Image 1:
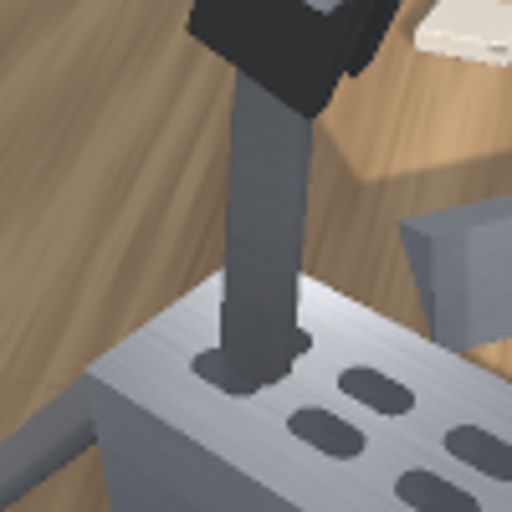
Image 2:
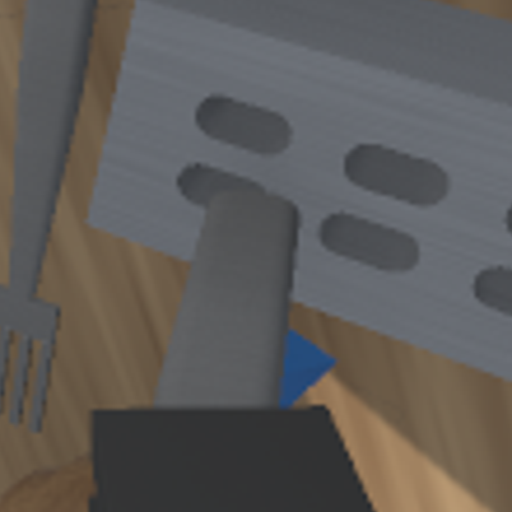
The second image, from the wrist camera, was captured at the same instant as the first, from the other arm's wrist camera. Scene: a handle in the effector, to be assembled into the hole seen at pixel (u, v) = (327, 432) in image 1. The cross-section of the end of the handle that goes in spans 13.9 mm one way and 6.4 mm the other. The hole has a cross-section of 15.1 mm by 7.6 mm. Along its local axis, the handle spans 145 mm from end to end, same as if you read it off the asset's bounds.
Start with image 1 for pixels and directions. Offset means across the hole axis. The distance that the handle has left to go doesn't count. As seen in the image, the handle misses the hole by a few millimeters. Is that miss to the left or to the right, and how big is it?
To the left, 11.0 mm

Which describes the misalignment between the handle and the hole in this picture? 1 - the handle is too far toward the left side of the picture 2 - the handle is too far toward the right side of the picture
1

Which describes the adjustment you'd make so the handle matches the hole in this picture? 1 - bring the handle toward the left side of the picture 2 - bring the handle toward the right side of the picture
2

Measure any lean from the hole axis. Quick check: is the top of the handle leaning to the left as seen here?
No.

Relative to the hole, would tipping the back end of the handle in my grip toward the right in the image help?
No

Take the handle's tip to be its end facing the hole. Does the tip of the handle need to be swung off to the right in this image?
Yes.

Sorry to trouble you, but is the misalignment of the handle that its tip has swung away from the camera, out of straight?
Yes

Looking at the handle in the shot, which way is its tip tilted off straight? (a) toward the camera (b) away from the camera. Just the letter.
b

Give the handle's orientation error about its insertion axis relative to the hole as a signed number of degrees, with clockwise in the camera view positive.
-9°

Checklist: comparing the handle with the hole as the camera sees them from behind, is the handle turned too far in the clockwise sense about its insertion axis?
No

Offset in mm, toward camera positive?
-14.1 mm
